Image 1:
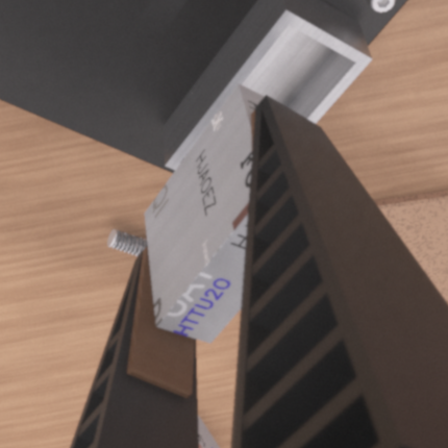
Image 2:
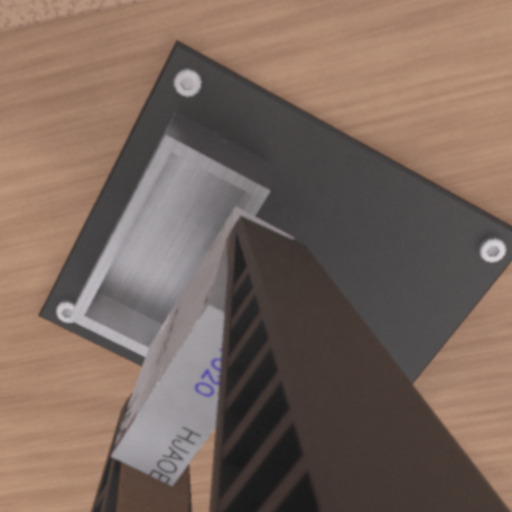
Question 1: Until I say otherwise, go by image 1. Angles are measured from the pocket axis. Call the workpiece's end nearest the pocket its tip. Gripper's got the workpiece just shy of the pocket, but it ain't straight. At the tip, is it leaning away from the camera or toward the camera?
Away
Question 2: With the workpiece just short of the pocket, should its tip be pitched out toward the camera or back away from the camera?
Out toward the camera
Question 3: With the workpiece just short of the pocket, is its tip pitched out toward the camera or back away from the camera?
Back away from the camera
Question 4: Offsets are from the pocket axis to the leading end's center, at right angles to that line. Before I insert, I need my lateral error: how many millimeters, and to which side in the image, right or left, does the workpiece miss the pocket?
11.5 mm, left
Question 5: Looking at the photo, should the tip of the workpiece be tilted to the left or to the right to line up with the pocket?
To the right.
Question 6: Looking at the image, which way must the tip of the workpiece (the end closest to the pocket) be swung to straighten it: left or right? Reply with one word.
right
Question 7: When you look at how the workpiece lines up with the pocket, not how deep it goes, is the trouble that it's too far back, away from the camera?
No
